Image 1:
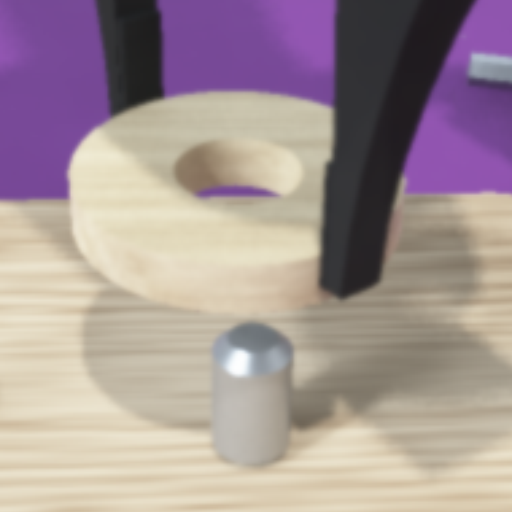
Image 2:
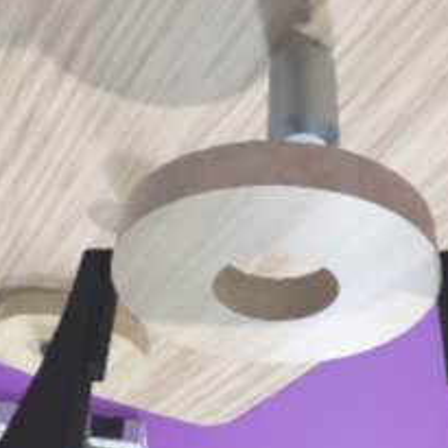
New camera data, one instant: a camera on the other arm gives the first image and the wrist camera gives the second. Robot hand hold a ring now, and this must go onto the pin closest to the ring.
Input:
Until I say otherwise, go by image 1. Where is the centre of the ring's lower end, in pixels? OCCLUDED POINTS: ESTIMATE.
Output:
[237, 218]
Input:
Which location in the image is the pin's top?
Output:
[253, 337]
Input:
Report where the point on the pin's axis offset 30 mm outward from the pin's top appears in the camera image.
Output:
[257, 120]
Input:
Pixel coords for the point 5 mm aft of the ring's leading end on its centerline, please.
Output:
[238, 181]
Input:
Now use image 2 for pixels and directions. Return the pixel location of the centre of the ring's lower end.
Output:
[277, 245]
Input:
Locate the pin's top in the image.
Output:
[303, 149]
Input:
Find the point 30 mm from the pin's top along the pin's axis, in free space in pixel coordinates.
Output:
[303, 347]
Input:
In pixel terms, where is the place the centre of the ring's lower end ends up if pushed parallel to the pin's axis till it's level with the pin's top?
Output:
[279, 150]
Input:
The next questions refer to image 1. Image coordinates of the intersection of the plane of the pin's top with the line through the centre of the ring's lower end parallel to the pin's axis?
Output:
[236, 325]
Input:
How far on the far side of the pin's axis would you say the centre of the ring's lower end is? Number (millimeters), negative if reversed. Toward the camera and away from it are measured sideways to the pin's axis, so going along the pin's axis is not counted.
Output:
+2.4
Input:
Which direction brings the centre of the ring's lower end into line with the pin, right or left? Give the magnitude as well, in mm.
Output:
right, 2.1 mm
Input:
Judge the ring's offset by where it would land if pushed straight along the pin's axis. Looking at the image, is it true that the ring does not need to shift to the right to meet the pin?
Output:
No
